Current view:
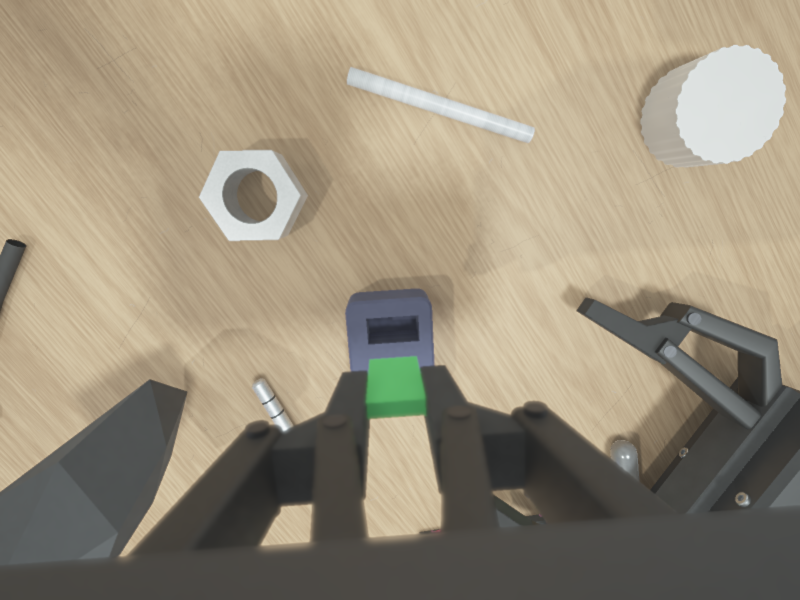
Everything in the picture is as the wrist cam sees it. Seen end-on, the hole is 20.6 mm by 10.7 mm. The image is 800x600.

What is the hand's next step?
It's lined up and straight, so guide it straight in.

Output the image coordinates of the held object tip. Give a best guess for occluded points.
(393, 364)

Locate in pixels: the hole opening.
(393, 330)

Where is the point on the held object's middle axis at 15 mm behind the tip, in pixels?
(394, 385)

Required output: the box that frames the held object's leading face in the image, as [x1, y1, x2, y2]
[369, 356, 417, 372]

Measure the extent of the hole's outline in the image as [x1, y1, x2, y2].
[366, 315, 419, 344]

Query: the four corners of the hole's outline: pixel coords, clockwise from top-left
(366, 318), (418, 315), (419, 341), (368, 344)

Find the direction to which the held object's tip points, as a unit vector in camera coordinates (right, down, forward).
[-0.03, -0.22, 0.98]

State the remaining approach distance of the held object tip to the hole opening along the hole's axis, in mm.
41.4 mm

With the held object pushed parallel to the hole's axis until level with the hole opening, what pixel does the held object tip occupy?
(390, 325)
